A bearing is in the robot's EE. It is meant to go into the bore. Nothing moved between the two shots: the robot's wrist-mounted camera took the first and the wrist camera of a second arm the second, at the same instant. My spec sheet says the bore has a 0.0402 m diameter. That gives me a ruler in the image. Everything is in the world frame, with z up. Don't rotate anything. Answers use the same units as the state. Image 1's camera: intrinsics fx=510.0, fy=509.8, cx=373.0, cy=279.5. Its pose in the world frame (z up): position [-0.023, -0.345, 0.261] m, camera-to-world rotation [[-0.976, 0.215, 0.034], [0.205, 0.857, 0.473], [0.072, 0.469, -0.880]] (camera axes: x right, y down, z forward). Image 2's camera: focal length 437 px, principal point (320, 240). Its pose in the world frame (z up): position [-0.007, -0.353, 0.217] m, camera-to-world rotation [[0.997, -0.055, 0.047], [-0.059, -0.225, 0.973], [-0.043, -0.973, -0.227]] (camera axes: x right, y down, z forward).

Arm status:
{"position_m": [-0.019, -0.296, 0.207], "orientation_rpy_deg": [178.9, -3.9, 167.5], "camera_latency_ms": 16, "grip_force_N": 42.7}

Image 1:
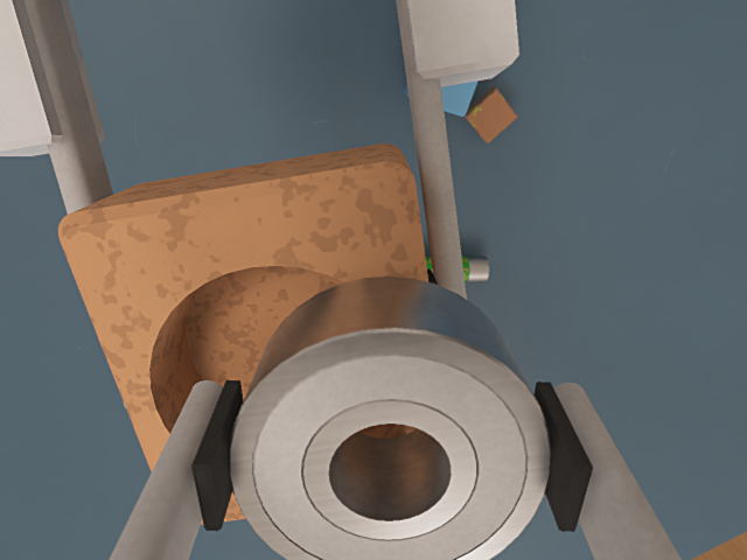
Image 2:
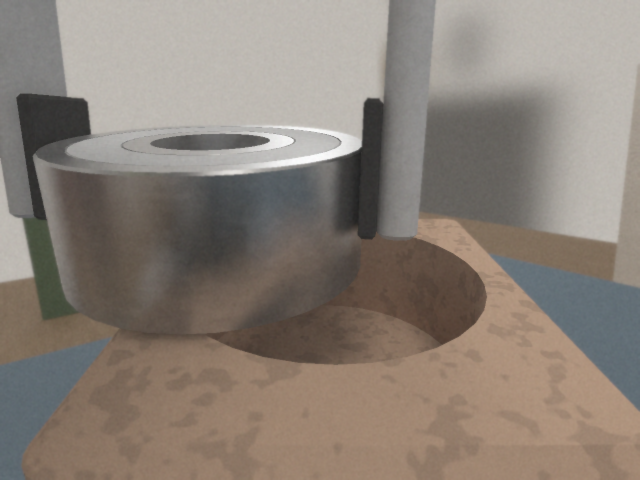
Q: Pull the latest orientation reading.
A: [178.9, -3.9, 167.5]
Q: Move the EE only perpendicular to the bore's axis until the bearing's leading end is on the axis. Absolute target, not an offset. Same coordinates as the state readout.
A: [-0.004, -0.300, 0.206]
